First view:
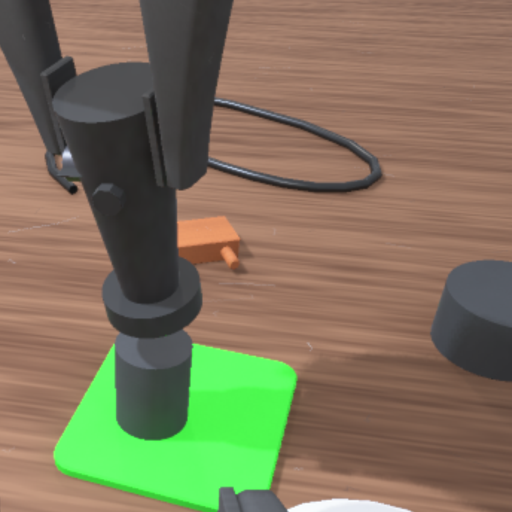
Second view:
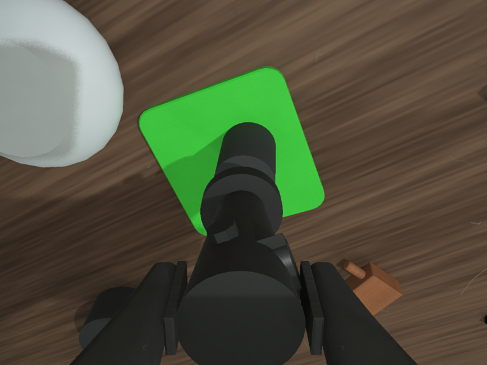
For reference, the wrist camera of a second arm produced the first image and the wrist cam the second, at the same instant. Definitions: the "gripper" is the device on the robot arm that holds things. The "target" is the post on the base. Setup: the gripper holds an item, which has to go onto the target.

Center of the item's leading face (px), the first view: (154, 305)
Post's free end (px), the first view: (153, 344)
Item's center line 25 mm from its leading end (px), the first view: (141, 240)
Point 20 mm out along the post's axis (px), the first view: (155, 292)
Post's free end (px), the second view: (244, 182)
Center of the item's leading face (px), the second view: (241, 203)
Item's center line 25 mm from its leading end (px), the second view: (241, 234)
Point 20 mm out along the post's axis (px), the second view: (240, 211)
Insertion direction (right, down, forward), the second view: [0.07, -0.53, 0.84]
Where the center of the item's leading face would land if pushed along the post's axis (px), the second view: (244, 181)
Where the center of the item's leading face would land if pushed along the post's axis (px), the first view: (153, 344)
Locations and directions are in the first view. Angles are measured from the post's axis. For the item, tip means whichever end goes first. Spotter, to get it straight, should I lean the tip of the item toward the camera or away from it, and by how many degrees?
Toward the camera, 6.7°
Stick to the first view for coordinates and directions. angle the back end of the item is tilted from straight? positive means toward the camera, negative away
+6.7°
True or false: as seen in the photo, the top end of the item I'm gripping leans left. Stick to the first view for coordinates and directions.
True
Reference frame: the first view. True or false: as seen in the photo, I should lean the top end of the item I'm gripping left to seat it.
False
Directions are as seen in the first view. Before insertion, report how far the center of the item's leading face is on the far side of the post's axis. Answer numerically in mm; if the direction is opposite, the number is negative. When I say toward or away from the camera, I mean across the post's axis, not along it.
-0.4
